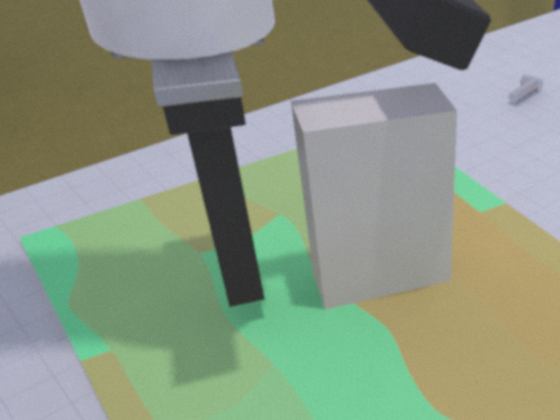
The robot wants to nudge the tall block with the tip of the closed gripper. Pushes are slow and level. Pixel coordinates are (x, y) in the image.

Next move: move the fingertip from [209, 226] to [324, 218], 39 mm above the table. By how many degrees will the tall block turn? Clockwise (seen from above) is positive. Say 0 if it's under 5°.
0
